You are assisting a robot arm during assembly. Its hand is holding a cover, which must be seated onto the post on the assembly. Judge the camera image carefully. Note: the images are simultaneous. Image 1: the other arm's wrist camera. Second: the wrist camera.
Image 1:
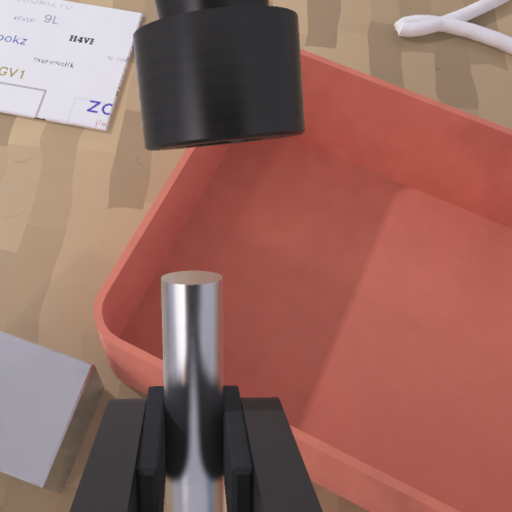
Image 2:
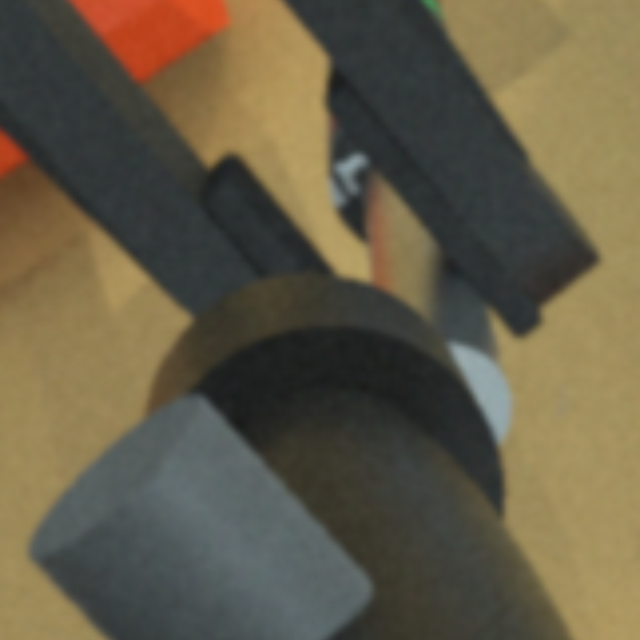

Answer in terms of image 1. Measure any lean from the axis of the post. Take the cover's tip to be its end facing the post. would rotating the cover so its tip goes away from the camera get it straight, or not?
yes
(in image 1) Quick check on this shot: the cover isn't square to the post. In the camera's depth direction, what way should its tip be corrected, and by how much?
Away from the camera, 2°
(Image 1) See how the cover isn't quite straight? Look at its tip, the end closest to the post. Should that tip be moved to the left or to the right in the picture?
Left
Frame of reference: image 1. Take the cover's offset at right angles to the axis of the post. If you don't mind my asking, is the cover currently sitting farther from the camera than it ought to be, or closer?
closer
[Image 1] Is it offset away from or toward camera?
Toward
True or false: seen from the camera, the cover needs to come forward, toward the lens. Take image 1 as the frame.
False
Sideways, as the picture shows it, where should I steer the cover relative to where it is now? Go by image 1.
Further left
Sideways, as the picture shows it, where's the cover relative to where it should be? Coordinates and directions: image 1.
Too far right
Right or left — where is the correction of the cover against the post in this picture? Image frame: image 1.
Left
